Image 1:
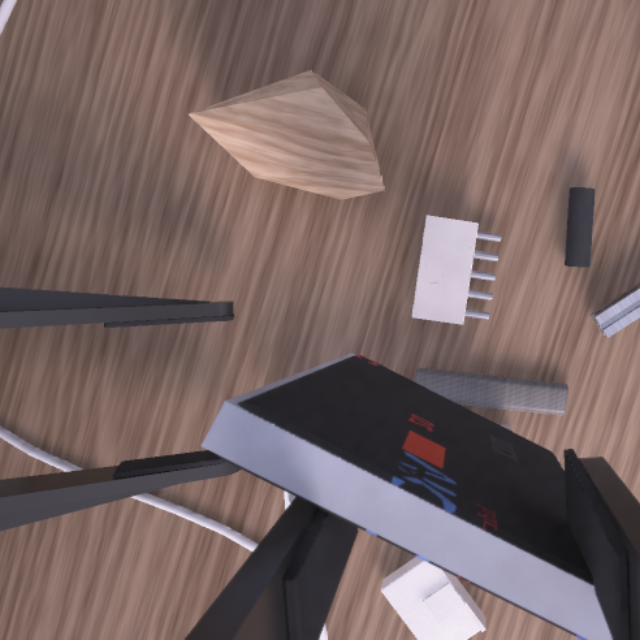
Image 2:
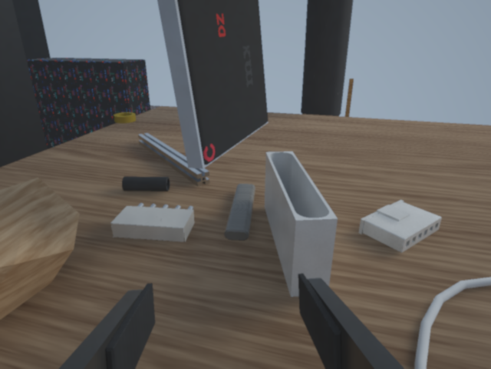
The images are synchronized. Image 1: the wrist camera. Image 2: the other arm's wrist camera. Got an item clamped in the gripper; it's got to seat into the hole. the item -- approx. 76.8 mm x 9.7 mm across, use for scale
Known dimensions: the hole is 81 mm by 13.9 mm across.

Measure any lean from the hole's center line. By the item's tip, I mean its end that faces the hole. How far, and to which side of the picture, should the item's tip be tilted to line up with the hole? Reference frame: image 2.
6° to the left
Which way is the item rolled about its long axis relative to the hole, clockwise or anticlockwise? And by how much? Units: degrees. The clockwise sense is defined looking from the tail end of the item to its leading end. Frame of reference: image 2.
clockwise, 30°
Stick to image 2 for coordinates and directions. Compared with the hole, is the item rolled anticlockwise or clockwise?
clockwise
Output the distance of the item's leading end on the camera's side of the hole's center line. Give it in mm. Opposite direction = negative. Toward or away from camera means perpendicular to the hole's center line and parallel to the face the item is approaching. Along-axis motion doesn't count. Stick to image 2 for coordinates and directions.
-15
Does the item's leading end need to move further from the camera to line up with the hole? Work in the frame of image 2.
no
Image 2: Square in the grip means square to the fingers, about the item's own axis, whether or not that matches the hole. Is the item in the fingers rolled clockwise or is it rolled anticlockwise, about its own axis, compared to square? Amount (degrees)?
clockwise, 30°
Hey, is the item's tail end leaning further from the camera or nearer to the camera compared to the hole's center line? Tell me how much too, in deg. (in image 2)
nearer, 1°
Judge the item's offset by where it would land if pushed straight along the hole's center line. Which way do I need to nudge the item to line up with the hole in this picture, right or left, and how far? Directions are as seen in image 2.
Right, 31 mm
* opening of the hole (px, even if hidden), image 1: (402, 485)
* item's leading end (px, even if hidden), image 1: (450, 416)
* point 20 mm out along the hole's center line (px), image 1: (396, 510)
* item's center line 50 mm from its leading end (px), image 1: (445, 451)
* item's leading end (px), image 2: (235, 141)
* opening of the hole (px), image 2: (293, 178)
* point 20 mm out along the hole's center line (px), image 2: (296, 139)
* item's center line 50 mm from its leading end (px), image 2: (222, 38)
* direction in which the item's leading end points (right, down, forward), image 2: [0.11, 0.91, 0.40]
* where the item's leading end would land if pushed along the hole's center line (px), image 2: (235, 166)
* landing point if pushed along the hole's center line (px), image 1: (451, 404)
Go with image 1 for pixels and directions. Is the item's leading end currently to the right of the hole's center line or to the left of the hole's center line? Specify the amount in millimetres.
right, 12 mm
